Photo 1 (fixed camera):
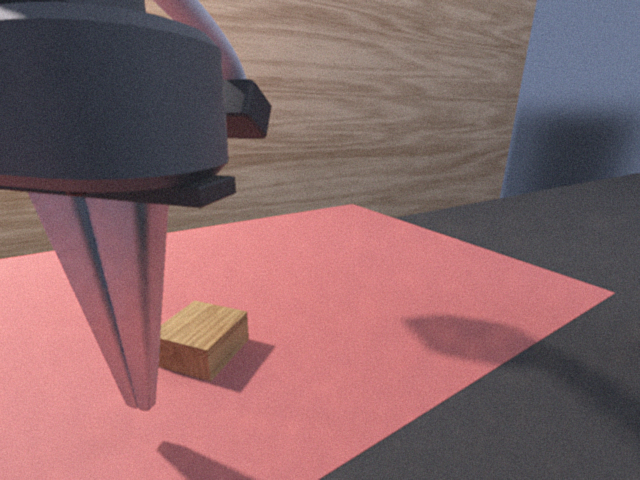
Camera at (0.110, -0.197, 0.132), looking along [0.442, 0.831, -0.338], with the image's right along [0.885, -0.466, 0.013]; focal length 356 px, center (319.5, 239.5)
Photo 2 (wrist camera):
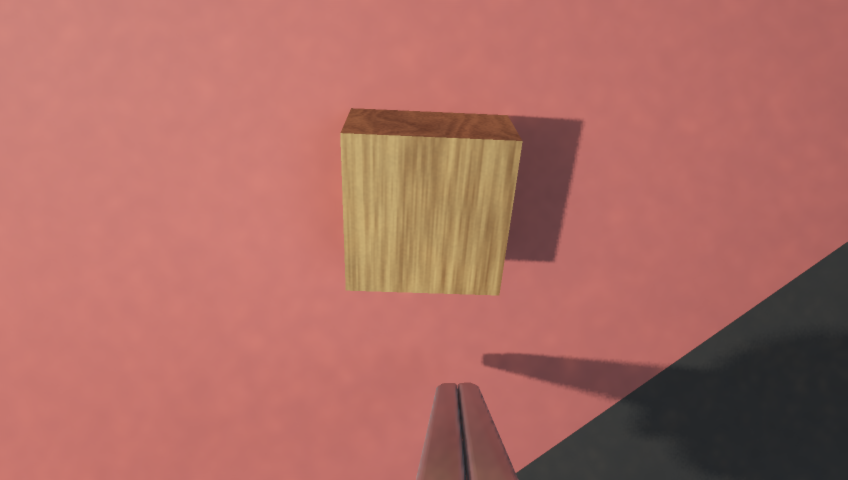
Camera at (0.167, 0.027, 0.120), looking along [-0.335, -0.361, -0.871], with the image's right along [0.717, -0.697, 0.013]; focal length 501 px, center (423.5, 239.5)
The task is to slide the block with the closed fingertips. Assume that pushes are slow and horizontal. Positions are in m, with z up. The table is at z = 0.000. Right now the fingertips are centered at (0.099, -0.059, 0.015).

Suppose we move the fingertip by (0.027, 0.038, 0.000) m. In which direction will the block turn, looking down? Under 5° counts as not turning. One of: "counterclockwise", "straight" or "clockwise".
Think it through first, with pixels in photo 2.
The push goes from (457, 388) to (432, 251).
In photo 2, it goes mostly up.
The center of mass is at (426, 203). Projected to the push's height, it's at (426, 213).
The push's line passes through the center of mass.
Pushing up, through the center of mass, slides it with almost no turn.
Answer: straight

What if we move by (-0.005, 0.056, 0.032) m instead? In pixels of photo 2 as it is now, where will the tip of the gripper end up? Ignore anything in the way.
(255, 374)
